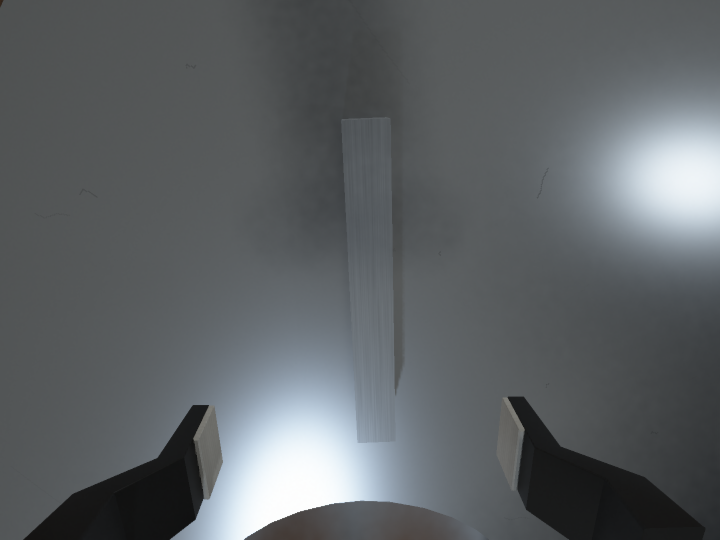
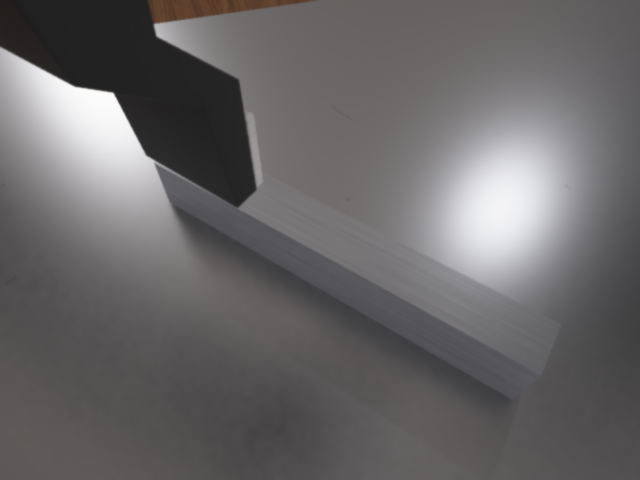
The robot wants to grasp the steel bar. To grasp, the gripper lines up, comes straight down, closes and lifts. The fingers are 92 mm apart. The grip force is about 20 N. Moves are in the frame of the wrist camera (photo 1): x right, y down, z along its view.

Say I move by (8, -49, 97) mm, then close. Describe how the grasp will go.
It's held firmly, and lifts cleanly.

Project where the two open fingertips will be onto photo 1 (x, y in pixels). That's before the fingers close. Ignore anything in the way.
(289, 279) and (458, 275)

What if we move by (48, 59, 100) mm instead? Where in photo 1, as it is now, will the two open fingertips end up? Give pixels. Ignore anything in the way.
(363, 473) and (530, 469)

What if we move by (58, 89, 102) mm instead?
(381, 527) and (546, 522)
